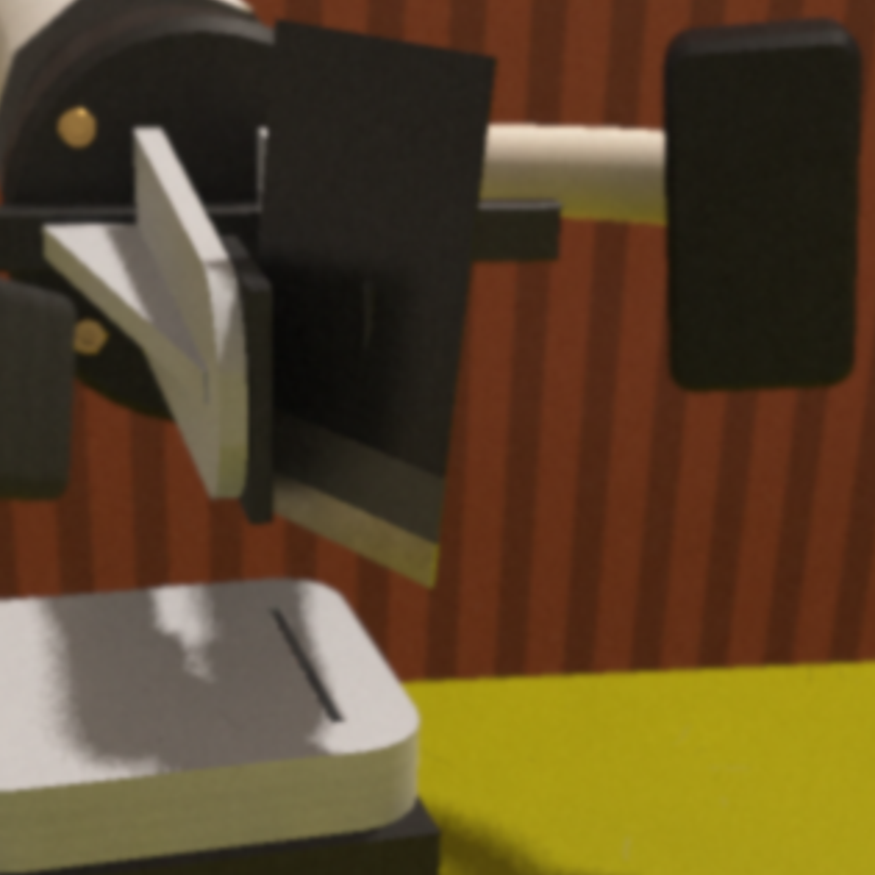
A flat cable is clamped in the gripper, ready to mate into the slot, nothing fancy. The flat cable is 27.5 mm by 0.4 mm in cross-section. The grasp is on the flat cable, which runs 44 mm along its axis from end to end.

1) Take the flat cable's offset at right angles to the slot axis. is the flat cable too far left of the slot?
no
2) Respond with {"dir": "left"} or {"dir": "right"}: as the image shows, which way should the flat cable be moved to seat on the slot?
{"dir": "left"}
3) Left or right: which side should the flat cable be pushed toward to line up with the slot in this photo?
left
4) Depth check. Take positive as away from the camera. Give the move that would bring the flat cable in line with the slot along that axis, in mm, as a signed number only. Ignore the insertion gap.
+10
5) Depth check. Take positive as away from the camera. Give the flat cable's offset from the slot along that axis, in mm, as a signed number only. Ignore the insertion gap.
-10
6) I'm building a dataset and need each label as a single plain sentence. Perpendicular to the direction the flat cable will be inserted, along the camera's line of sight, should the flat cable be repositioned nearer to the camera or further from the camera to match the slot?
It should be repositioned further from the camera.
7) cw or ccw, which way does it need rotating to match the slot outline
cw
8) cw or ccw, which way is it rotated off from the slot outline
ccw
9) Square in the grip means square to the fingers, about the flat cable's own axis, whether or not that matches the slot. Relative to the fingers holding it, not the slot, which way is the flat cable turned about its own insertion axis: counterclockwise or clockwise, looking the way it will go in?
Counterclockwise
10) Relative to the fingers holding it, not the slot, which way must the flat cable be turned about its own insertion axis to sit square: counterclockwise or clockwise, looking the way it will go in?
Clockwise
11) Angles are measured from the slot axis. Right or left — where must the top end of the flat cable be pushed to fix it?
It must be pushed to the left.
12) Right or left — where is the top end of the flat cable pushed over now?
It is pushed over to the right.
